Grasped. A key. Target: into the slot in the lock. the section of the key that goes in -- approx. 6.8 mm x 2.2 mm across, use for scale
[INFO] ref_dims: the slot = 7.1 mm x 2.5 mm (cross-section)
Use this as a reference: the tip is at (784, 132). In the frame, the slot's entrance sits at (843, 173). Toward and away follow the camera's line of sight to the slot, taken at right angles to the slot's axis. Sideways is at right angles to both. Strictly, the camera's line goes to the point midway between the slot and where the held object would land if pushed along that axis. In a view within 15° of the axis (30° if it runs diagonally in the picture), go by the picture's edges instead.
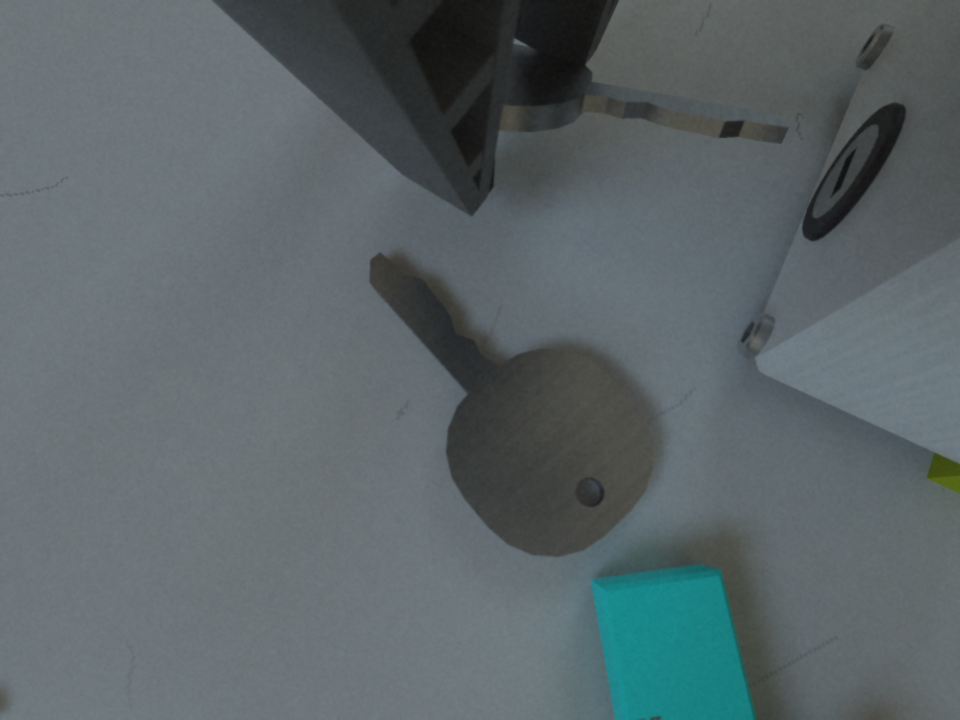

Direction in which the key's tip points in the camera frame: [0.95, 0.26, -0.17]

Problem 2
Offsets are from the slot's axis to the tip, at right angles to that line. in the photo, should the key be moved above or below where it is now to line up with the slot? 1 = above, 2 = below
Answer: 2

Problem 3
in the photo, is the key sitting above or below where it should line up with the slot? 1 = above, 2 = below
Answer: 1

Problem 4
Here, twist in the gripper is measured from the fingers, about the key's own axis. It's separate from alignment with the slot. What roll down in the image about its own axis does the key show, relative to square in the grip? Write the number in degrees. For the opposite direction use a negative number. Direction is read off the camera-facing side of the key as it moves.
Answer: -29

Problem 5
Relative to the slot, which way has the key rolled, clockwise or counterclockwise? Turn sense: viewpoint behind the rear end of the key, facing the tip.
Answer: Counterclockwise
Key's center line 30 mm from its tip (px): (564, 92)
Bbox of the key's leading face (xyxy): [780, 121, 789, 144]

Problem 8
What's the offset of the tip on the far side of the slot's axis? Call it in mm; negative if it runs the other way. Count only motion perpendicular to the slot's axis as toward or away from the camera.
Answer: -1.6

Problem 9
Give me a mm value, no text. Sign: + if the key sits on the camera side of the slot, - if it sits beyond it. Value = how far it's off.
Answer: 1.6
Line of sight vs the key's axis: 78°

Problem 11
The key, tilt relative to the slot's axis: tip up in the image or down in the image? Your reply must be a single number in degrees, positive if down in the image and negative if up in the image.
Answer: -10

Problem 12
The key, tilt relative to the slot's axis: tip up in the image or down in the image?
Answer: Up
